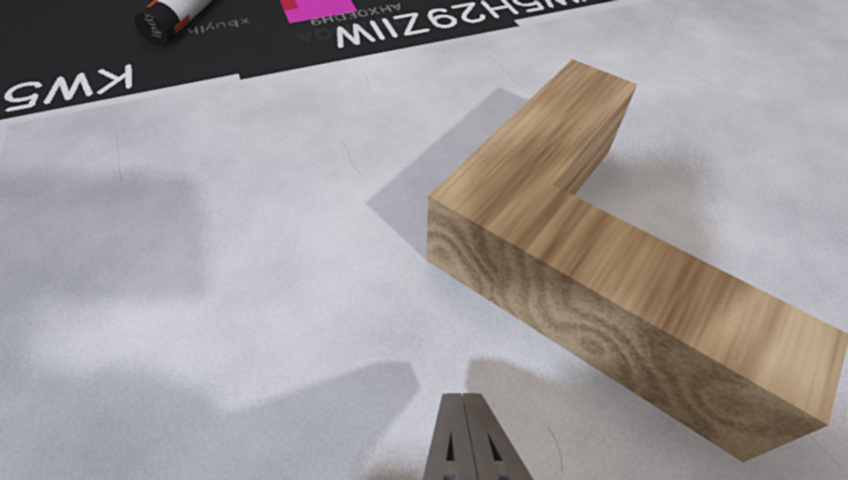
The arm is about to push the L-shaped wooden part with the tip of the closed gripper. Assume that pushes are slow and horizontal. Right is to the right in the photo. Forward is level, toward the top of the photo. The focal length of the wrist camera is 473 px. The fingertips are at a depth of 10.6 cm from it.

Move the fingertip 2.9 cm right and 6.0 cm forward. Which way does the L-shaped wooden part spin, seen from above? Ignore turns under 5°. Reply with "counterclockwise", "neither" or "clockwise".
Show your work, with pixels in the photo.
The push goes from [461, 405] to [547, 205].
In the photo, it goes mostly up.
The center of mass is at [578, 229]. Projected to the push's height, it's at [583, 216].
The push's line passes left of the center of mass.
Pushing up, left of the center of mass, turns it clockwise.
Answer: clockwise

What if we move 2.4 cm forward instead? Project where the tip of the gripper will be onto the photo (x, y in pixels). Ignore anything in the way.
[456, 310]

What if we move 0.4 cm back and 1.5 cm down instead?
[457, 443]

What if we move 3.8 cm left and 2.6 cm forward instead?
[310, 304]

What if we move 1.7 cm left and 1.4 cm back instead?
[383, 472]
